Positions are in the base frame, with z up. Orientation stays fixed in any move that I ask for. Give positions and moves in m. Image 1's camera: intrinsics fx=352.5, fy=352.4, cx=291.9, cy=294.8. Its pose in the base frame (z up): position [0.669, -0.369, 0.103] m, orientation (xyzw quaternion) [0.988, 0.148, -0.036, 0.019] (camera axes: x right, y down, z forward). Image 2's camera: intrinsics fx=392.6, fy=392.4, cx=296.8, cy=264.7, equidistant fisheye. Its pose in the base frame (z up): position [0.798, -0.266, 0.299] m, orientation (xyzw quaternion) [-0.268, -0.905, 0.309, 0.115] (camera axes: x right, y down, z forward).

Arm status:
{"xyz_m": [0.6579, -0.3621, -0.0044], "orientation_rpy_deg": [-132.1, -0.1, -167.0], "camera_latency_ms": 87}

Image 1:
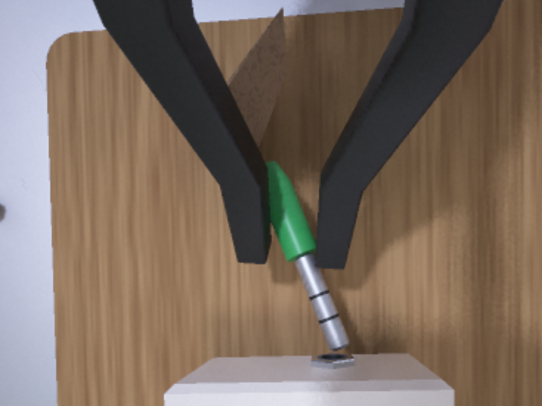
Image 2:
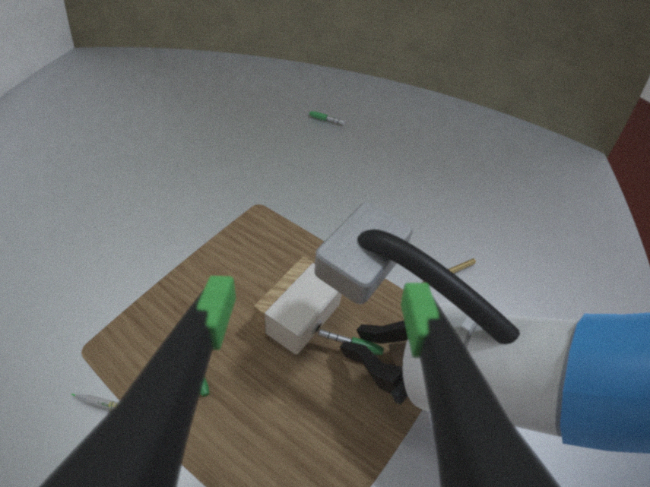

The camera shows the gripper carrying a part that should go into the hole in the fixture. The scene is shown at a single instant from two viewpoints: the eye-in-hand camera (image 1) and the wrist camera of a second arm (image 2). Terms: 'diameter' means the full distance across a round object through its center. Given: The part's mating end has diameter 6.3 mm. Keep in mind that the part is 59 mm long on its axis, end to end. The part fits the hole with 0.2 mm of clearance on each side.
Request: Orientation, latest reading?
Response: [-132.1, -0.1, -167.0]
